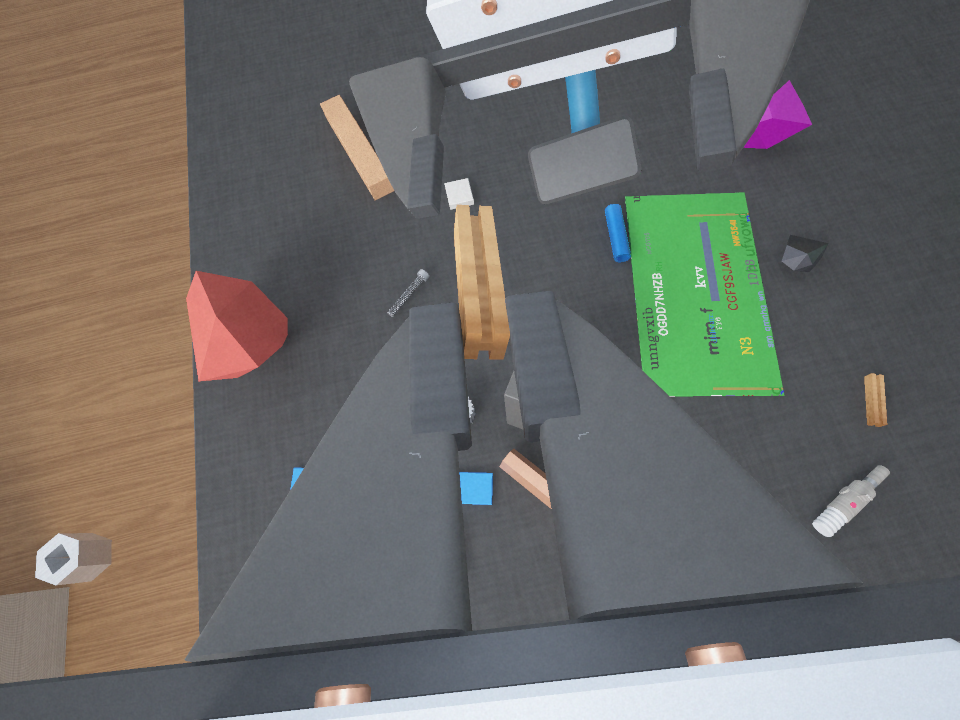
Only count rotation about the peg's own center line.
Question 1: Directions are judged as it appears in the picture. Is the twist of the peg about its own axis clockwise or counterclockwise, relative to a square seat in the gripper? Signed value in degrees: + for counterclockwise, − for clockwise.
-11.4
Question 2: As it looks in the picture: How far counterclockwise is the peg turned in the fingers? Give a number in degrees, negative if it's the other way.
-11.4
